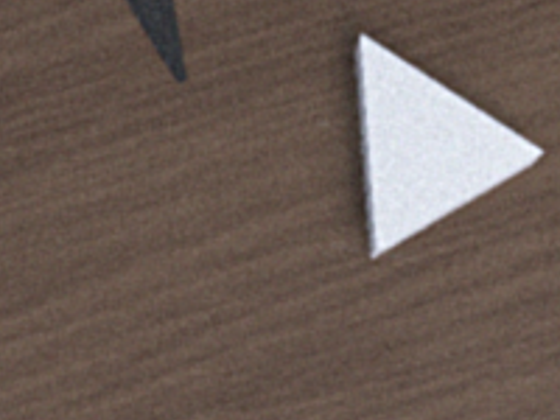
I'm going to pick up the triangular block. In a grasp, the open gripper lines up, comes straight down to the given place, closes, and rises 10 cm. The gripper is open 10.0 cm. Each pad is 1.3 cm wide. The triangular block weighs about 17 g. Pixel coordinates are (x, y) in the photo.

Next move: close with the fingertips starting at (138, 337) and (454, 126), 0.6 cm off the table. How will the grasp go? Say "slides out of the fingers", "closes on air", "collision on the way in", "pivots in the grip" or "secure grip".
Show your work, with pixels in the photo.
Way in: a finger hits the triangular block at (471, 133).
Answer: collision on the way in
